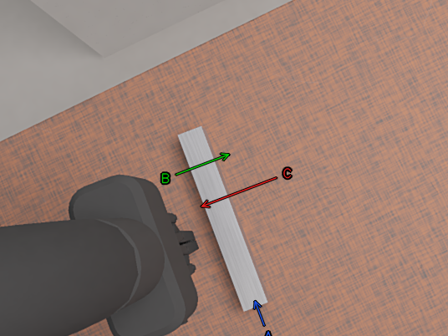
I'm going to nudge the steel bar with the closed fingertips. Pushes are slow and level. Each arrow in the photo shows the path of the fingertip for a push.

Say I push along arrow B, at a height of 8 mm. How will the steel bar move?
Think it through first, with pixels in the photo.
The push goes from [176, 174] to [228, 154].
In the photo, it goes mostly right.
The center of mass is at [224, 217].
The push's line passes above the center of mass.
Pushing right, above the center of mass, turns it clockwise.
Answer: It slides, and turns clockwise by about 25° (seen from above).
